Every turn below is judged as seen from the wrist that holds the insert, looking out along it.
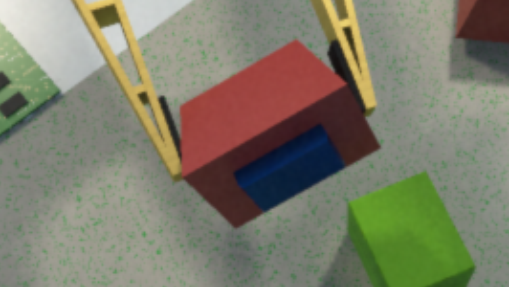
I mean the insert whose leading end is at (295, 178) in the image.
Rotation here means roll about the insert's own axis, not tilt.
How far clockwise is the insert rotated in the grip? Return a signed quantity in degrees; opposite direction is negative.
18
